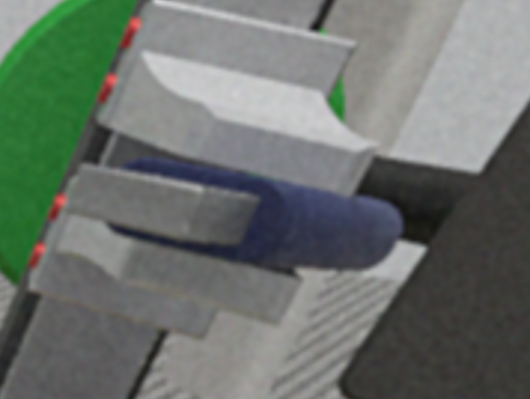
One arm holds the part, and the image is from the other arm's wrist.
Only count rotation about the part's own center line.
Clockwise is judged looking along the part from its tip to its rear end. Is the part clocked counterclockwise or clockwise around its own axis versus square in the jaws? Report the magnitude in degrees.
counterclockwise, 4 degrees
